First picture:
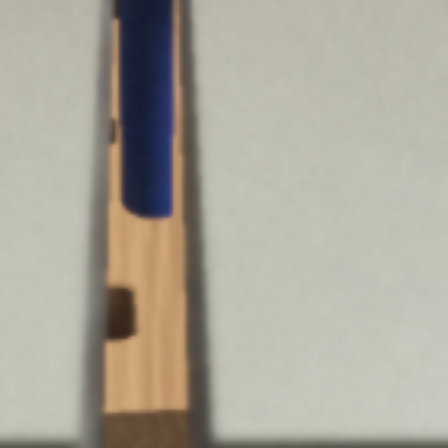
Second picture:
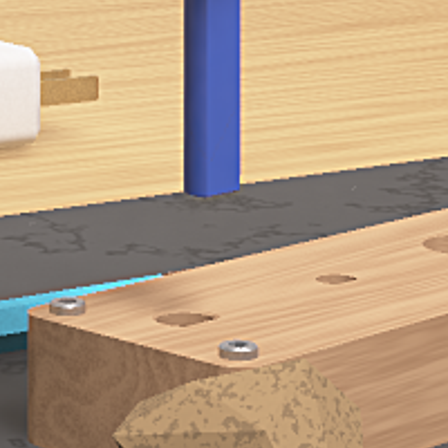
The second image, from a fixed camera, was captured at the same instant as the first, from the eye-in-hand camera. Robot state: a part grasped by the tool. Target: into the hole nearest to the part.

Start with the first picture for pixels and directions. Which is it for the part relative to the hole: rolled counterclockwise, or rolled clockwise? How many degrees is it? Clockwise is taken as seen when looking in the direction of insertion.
3° clockwise
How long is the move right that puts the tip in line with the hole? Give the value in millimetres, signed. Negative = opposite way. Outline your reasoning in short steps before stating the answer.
Tip at (153, 197), hole at (111, 310)
Gap along the axis ≈ 19.4 mm
Pushed straight in, it lands at (152, 313)
Its miss has a component of 41.4 px right
Scale that way ≈ 7.94 px/mm
Offset = 41.4 / 7.94 = 5.2 mm
Answer: -5.2
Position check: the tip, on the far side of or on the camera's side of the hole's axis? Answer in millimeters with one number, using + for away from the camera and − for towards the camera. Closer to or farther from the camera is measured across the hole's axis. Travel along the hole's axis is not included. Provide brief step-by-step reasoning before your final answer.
The first picture: tip at (153, 197), hole at (111, 310)
The second picture: tip at (212, 192), hole at (186, 318)
Let g be the gap along the axis, d the offset away from the first picture's camera, and s the offset to the right in the first picture
s ≈ 5.2 mm
In the first picture it looks 12.8 mm out along the axis: 0.68 g + 0.73 d - 0.01 s = 12.8
In the second picture it looks 17.8 mm out along the axis: 0.97 g + 0.18 d - 0.18 s = 17.8
Solving: g = 19.4 mm, d = -0.5 mm
Answer: -0.5
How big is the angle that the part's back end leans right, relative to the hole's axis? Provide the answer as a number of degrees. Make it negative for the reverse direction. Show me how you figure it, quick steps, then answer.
Tip at (153, 197)
20 mm back along its center line: (153, 67)
If it were straight, that would be at (153, 65)
The difference has a component of 0.0 px right
At about 8.83 px/mm, that's 0.0 / 8.83 = 0.0 mm
Its back end leans asin(0.0 / 20) = 0° that way
Answer: 0
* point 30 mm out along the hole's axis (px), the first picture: (108, 127)
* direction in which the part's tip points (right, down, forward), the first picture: [0.00, 0.86, 0.51]
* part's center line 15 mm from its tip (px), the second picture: (212, 88)
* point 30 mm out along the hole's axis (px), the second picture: (188, 114)
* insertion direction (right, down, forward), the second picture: [0.02, 0.98, 0.19]
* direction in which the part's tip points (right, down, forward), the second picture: [0.03, 0.98, 0.20]
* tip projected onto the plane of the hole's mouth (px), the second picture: (210, 325)
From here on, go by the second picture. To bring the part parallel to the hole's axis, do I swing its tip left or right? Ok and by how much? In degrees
1° left
